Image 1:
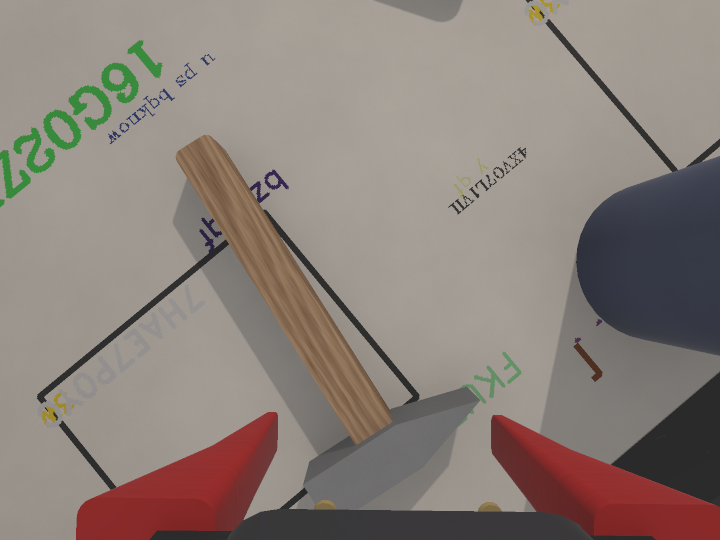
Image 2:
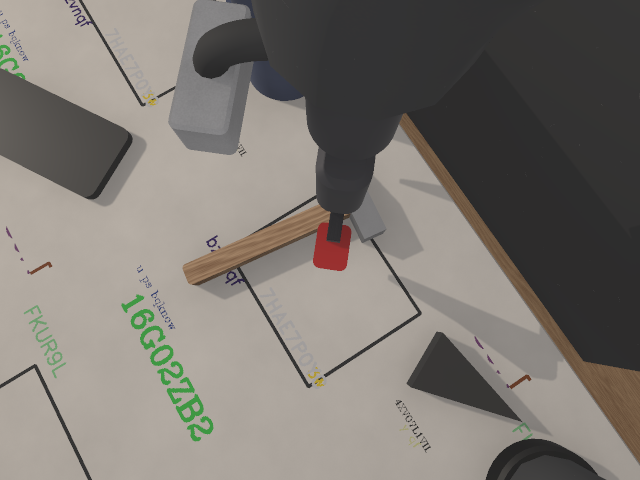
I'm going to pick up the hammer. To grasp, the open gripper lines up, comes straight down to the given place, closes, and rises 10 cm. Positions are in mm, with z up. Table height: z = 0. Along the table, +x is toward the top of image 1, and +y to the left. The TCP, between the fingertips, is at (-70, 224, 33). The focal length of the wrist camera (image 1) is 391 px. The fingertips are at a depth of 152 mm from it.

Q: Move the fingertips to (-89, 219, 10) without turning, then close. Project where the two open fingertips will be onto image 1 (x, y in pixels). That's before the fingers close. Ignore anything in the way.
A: (298, 453) and (484, 455)

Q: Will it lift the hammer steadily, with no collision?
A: Yes

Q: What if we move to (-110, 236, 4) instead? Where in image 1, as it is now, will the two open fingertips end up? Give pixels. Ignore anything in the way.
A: (263, 493) and (443, 495)

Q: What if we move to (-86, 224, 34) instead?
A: (277, 471) and (492, 474)

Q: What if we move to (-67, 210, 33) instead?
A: (312, 422) and (525, 424)

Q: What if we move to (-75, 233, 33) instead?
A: (254, 444) and (468, 446)
